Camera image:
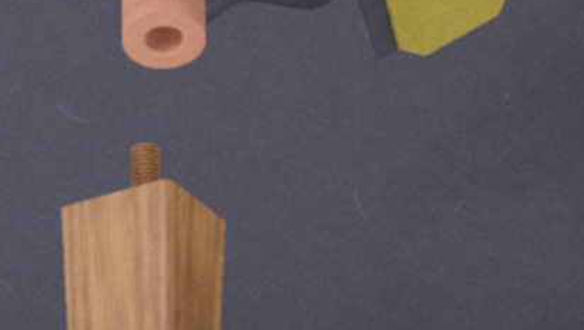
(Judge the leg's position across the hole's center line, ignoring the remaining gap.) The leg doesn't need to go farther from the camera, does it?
No, it doesn't.
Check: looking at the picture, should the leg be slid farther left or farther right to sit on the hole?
Farther right
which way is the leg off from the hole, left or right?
left
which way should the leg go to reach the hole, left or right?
right
